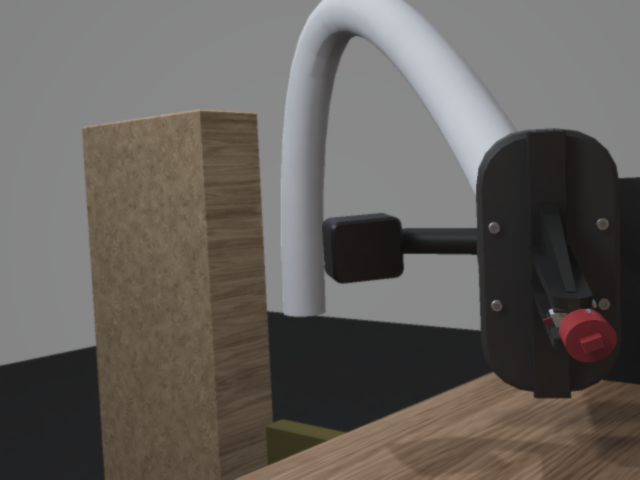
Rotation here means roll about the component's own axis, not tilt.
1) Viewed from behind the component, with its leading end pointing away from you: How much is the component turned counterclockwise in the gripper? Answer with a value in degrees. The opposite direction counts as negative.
-20
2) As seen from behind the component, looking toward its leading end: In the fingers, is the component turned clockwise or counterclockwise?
Clockwise
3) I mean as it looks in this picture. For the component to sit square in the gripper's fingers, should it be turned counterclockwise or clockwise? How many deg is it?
Clockwise, 20°
